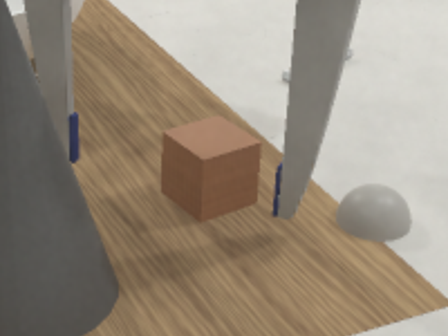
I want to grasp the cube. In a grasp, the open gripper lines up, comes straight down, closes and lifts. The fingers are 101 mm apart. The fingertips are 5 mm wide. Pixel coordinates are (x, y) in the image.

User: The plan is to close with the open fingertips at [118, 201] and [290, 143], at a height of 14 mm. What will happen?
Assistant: It's held firmly, and lifts cleanly.
